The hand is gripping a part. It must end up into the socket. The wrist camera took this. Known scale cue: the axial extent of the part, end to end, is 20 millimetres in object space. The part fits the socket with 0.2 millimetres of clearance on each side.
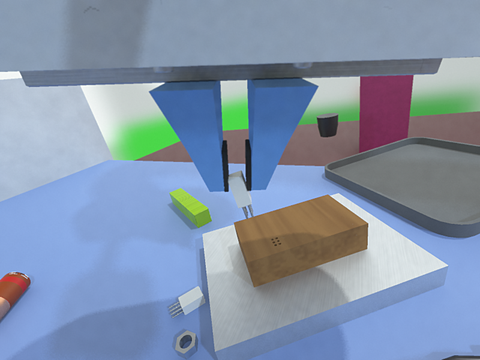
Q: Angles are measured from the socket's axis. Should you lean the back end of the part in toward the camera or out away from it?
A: toward

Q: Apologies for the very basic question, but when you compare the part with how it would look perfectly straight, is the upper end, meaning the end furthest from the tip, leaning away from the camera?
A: Yes

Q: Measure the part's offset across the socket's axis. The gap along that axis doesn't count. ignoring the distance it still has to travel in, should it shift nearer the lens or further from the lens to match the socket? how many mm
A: further from the lens, 14 mm

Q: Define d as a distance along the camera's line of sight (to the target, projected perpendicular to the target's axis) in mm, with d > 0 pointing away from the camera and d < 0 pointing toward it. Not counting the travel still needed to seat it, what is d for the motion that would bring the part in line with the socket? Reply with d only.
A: 14

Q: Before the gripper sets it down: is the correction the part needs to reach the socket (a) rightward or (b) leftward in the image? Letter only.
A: a

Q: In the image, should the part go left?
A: No

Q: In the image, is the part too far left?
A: Yes

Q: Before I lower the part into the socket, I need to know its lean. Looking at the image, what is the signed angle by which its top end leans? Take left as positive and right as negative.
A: 8°

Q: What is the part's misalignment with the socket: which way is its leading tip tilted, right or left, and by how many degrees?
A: Right, 8 degrees

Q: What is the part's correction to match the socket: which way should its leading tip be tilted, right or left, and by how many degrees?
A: Left, 8 degrees
